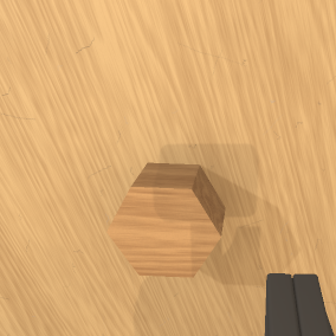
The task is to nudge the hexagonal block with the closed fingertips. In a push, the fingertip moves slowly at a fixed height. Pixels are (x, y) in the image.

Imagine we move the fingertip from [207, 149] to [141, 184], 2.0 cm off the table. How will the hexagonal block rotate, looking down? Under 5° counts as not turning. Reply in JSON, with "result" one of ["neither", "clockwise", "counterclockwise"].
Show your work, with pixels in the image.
In the image, it goes mostly left.
The center of mass is at [169, 219].
The push's line passes above the center of mass.
Pushing left, above the center of mass, turns it counterclockwise.
Answer: {"result": "counterclockwise"}
